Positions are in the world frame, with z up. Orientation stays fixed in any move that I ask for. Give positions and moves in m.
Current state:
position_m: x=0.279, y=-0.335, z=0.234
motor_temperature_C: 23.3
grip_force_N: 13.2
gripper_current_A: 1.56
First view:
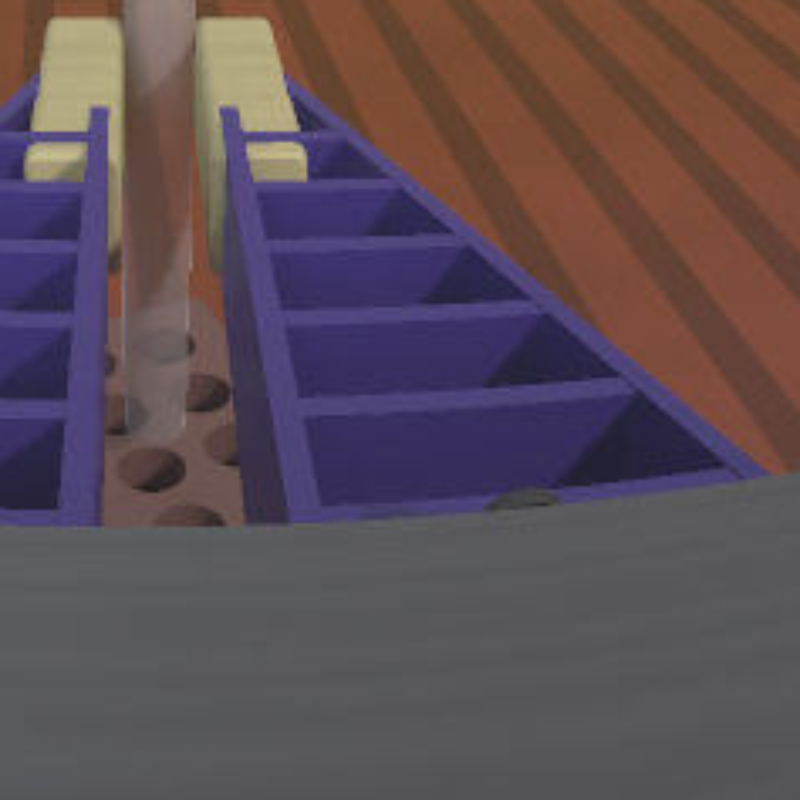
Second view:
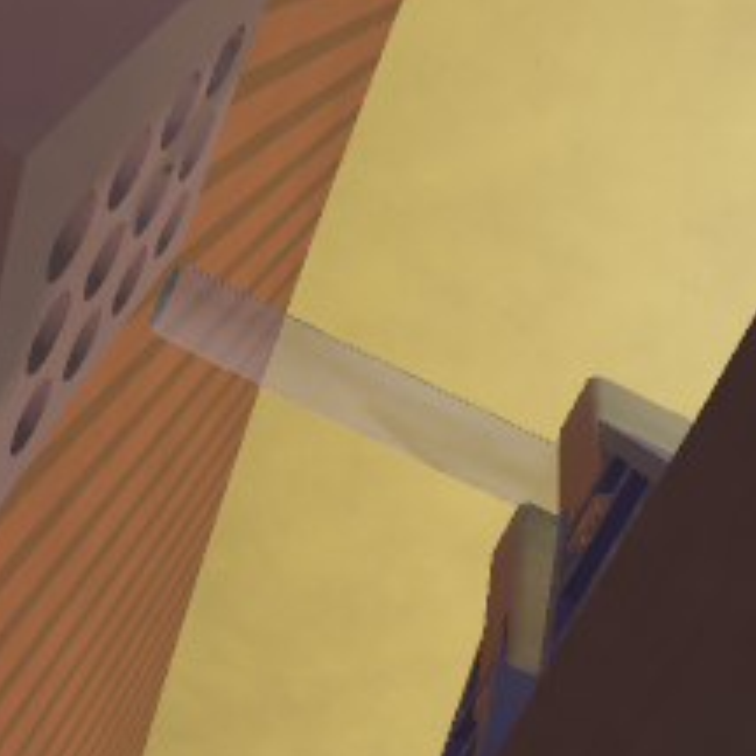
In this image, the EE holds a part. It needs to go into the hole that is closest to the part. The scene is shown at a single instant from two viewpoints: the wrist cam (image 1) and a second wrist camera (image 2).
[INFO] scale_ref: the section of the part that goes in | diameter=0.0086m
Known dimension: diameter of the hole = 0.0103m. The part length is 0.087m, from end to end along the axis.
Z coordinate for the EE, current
0.234
